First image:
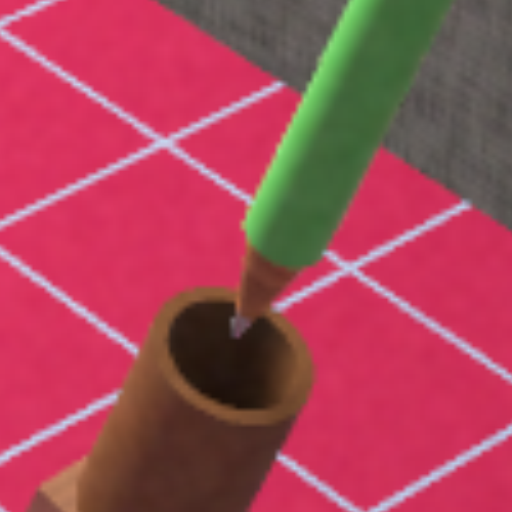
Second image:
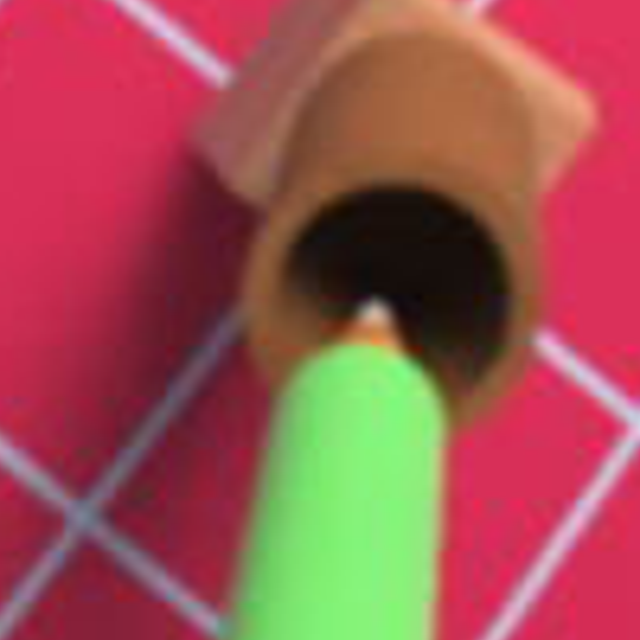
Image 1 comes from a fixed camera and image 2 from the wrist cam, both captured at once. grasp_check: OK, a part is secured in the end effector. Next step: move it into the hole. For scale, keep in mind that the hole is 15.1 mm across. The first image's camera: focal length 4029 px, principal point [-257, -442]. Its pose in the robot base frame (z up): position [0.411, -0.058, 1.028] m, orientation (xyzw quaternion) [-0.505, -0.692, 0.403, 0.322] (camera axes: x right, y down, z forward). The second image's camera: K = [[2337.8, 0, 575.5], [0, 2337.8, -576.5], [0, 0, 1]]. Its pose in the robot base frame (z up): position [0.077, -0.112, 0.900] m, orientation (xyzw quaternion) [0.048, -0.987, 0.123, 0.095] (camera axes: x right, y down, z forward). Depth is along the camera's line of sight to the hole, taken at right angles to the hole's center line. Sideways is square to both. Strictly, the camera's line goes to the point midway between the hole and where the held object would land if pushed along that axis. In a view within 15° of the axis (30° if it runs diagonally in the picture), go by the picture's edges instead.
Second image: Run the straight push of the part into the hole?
Yes. It's lined up and straight, so push it straight in.
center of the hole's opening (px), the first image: [233, 354]
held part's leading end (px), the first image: [235, 334]
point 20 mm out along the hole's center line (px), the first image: [291, 239]
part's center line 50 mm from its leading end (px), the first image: [387, 28]
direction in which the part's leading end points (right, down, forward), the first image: [-0.23, 0.74, 0.63]
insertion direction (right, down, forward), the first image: [-0.23, 0.74, 0.63]
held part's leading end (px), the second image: [374, 312]
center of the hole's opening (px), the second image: [393, 301]
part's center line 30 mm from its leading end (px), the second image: [339, 547]
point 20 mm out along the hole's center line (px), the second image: [375, 440]
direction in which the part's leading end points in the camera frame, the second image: [-0.03, 0.00, 1.00]
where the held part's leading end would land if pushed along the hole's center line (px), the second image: [378, 286]
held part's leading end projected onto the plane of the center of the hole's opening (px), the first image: [223, 358]
